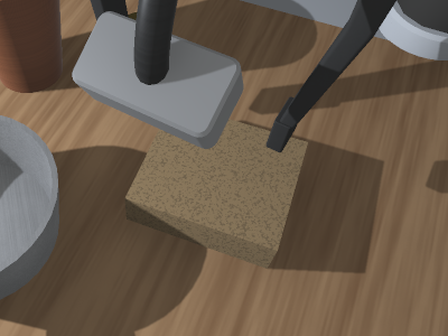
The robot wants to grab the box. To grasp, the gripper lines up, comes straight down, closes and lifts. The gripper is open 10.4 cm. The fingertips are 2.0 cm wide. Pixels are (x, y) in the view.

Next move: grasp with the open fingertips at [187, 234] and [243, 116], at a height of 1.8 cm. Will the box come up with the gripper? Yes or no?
Yes
